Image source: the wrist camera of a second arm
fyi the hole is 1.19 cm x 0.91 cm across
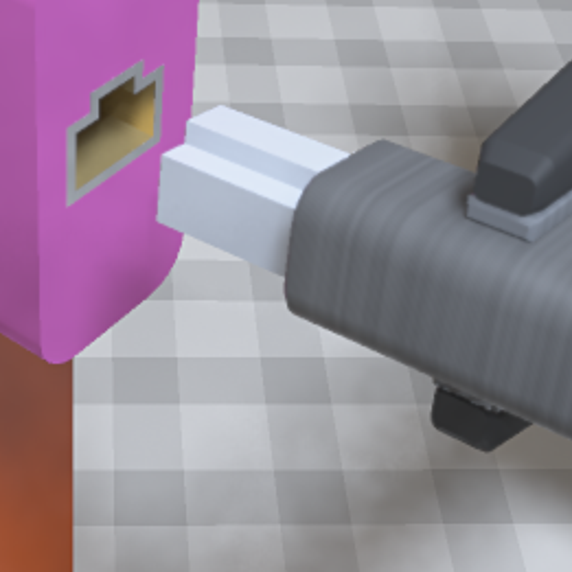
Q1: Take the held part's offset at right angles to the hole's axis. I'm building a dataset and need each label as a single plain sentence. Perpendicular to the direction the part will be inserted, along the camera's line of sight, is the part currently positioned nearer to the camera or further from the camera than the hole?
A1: It is positioned nearer to the camera.

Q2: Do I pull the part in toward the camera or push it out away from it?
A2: Push it out away from the camera, 4.2 mm.

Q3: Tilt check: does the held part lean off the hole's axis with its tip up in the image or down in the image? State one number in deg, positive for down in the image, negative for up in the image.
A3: 4

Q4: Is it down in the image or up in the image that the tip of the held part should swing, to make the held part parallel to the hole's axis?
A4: Up

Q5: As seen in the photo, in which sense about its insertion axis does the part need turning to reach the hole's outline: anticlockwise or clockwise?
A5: anticlockwise

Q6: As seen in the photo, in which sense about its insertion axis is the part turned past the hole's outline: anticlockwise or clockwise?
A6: clockwise

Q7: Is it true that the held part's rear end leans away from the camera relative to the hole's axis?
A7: No

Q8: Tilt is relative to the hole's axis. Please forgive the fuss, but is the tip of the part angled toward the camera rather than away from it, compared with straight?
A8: No

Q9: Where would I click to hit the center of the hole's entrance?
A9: (115, 134)

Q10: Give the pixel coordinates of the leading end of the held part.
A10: (197, 167)

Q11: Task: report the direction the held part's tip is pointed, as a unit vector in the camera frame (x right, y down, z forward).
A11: [-0.79, -0.35, 0.51]

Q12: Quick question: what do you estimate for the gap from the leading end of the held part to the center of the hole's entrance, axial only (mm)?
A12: 11.6 mm

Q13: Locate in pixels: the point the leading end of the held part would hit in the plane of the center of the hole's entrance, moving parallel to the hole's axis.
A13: (99, 117)

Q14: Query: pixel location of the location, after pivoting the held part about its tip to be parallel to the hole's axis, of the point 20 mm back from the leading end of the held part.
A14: (383, 262)

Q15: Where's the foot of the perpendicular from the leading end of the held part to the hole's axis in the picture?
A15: (211, 184)
